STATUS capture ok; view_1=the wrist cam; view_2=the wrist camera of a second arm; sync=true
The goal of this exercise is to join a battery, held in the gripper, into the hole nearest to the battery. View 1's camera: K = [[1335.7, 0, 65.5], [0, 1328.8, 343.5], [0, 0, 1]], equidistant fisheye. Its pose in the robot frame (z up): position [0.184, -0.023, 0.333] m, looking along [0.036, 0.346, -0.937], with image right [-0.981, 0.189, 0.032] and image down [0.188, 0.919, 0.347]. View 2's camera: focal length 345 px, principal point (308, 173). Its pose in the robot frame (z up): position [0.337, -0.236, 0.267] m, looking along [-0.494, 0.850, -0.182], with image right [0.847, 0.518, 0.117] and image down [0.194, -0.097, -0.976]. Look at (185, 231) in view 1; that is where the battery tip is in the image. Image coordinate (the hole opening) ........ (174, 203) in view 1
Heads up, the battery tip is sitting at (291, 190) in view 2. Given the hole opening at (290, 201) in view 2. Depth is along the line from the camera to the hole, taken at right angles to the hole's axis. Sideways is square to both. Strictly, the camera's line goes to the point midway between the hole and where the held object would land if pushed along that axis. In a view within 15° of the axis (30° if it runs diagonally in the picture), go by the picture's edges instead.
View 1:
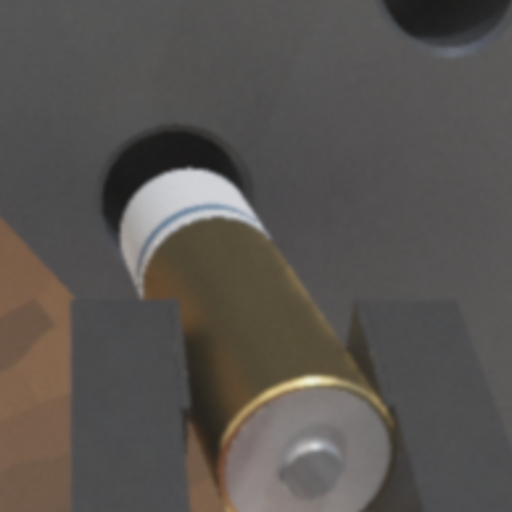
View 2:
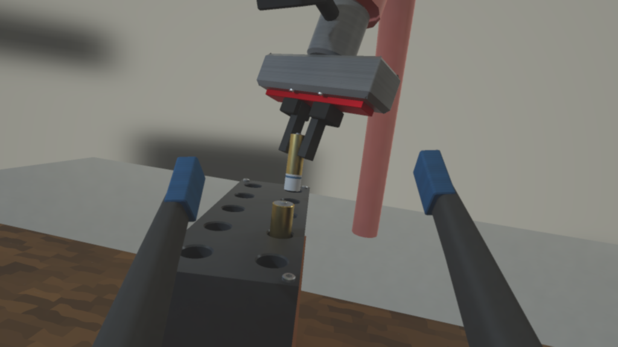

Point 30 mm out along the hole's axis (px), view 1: (209, 281)
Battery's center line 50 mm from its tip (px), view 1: (308, 465)
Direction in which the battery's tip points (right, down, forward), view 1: [-0.11, -0.43, 0.90]
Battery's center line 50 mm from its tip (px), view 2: (298, 134)
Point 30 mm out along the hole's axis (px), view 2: (293, 168)
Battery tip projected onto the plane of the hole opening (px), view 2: (290, 200)
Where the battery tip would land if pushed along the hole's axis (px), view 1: (175, 208)

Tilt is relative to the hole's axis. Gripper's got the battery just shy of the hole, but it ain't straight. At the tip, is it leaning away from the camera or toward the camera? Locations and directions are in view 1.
Toward

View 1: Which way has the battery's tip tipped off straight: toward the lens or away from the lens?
Toward the lens, by 6.5°.

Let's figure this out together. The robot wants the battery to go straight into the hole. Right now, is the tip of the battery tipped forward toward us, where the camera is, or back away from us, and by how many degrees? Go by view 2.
Forward toward us, 6.7 degrees.

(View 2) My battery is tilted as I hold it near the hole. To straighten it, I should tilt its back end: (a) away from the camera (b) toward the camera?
b
